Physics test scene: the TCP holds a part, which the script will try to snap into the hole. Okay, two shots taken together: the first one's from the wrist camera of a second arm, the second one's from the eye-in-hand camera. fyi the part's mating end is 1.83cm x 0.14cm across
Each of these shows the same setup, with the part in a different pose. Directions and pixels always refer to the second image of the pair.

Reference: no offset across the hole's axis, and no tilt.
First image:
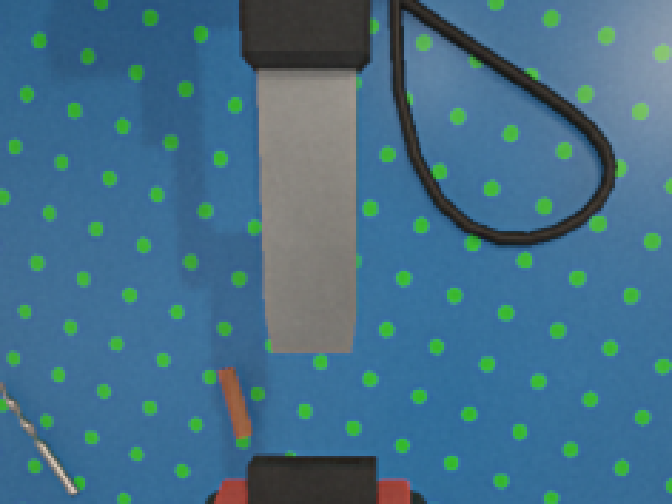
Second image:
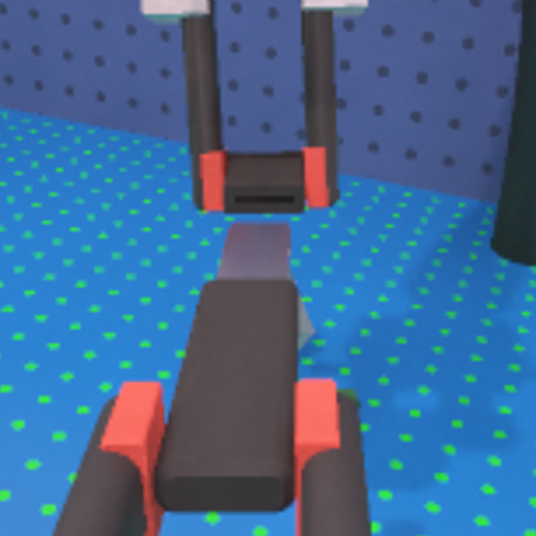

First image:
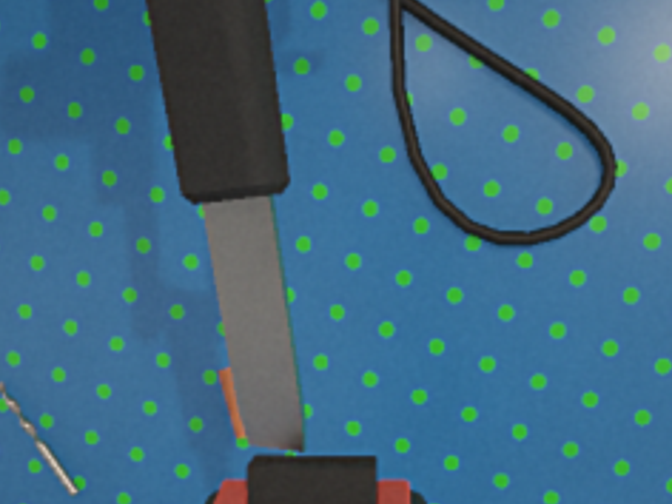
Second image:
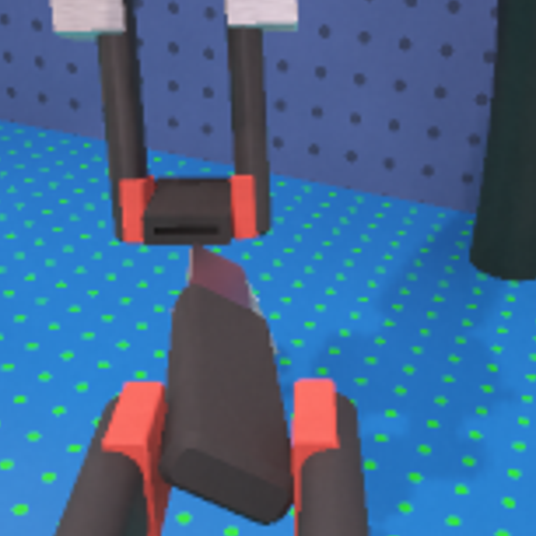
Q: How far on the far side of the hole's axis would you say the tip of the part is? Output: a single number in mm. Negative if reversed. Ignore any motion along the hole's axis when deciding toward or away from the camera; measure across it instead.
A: 4

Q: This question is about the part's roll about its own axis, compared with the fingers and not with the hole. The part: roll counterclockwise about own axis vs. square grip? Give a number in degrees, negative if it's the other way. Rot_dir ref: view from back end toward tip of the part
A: -31.2

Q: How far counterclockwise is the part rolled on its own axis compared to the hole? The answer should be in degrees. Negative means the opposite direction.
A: -31.5

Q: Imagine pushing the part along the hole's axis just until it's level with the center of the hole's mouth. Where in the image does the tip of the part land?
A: (217, 254)

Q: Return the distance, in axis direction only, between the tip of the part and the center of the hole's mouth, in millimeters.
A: 1

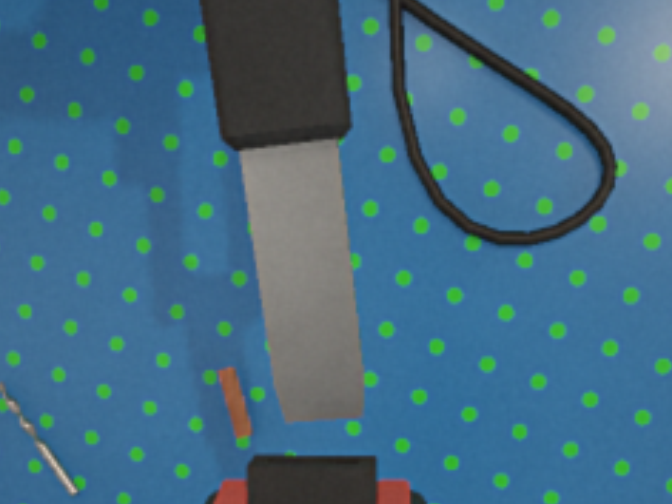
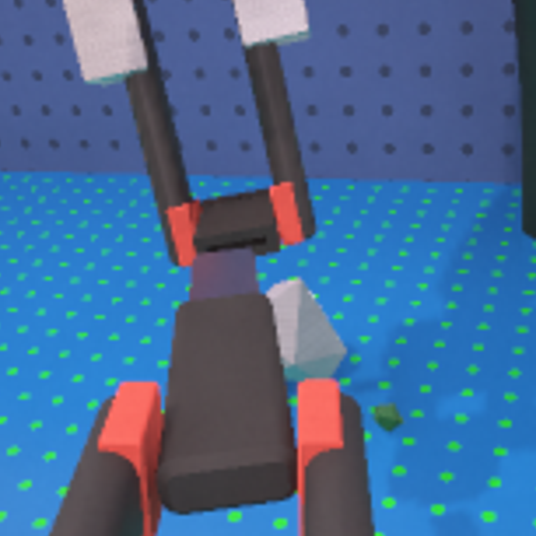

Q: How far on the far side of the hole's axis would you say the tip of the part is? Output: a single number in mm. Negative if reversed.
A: -1

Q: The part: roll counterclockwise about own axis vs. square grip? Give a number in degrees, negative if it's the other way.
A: 5.0

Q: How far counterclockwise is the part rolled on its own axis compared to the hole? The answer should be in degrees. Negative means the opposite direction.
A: -5.3

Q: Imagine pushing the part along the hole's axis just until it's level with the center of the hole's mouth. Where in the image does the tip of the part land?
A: (226, 240)

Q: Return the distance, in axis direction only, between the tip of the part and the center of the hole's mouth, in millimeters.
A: 9
